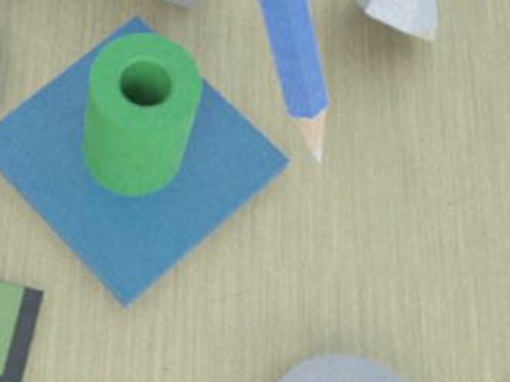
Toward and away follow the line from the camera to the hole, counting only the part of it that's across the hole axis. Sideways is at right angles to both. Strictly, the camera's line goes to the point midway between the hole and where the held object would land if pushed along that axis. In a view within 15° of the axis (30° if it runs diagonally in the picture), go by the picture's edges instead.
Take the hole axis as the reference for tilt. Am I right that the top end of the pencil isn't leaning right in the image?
Yes
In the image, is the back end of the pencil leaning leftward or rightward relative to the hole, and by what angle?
Leftward, 21.2°
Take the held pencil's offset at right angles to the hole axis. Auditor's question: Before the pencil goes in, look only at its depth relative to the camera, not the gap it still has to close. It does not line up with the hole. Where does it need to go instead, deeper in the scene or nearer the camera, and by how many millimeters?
Deeper in the scene, 7 mm
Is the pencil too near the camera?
Yes
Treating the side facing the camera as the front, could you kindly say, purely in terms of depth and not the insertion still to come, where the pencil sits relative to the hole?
In front of it
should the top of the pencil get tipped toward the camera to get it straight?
yes
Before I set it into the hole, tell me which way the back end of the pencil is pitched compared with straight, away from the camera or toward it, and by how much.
Away from the camera by 3.4°
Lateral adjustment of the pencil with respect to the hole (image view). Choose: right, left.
Left
